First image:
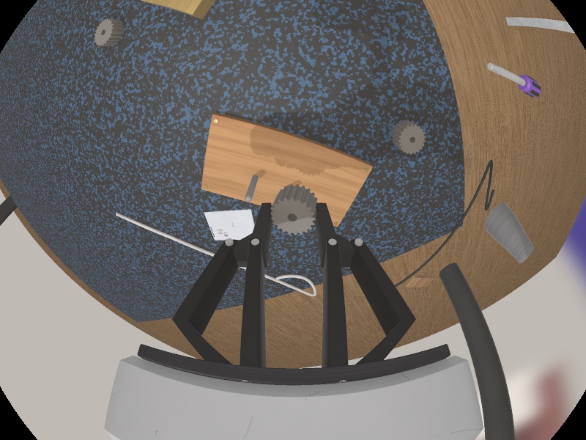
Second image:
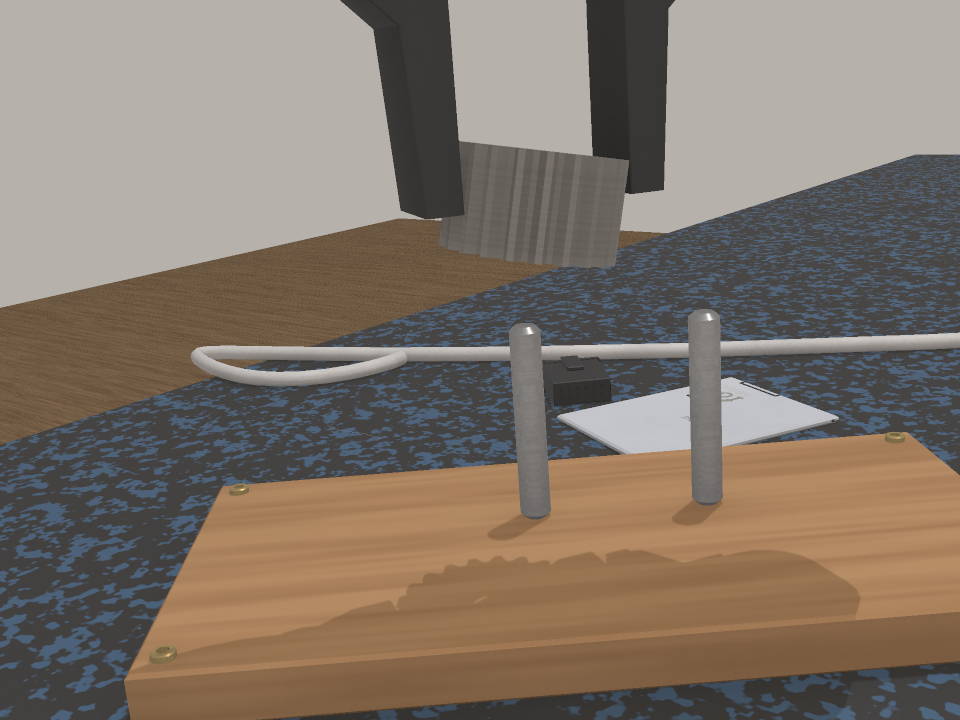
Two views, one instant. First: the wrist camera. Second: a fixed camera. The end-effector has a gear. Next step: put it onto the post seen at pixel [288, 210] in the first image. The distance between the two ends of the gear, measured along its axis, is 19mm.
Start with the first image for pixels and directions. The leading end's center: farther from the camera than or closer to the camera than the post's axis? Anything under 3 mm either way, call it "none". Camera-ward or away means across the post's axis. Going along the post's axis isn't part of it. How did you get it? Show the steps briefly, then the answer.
The first image: leading end at (297, 202), post at (288, 210)
The second image: leading end at (527, 254), post at (524, 325)
Let g be the gap along the axis, d the offset away from the first image's camera, and s the offset to the right in the first image
s ≈ 7.0 mm
In the first image it looks -6.3 mm out along the axis: 0.59 g + 0.81 d - 0.03 s = -6.3
In the second image it looks 12.8 mm out along the axis: 0.97 g + 0.22 d - 0.09 s = 12.8
Solving: g = 18.6 mm, d = -21.1 mm
Answer: closer
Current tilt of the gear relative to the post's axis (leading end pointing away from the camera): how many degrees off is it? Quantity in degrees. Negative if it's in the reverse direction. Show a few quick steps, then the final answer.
If it were straight, the gear would be seen about 34° from end-on
It's seen about 35° from end-on
Its back end leans 35 - 34 = 1° farther from the camera, so its leading end points closer to the camera
Answer: -1
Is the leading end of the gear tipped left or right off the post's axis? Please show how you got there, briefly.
Leading end at (297, 202)
10 mm back along its center line: (294, 210)
If it were straight, that would be at (297, 210)
The difference has a component of 2.7 px left
At about 1.39 px/mm, that's 2.7 / 1.39 = 1.9 mm
Its back end leans asin(1.9 / 10) = 11° that way, so its leading end points right
Answer: right
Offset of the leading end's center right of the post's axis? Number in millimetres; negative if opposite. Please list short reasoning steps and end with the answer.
Leading end at (297, 202), post at (288, 210)
Gap along the axis ≈ 18.6 mm
Pushed straight on, it lands at (296, 190)
Its miss has a component of 8.2 px right
Scale that way ≈ 1.17 px/mm
Offset = 8.2 / 1.17 = 7.0 mm
Answer: 7.0
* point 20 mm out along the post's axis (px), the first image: (287, 225)
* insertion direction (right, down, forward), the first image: [0.00, -0.62, 0.78]
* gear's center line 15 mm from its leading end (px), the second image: (537, 170)
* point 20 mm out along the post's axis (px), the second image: (518, 228)
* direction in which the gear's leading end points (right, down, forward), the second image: [-0.11, 0.98, 0.19]
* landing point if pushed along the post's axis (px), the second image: (533, 353)
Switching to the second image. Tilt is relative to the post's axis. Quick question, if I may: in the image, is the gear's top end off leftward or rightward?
It is off 10° rightward.
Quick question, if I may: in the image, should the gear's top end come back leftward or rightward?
It should come back 10° leftward.
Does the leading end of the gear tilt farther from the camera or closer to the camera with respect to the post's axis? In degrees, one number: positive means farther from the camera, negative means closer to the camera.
-5
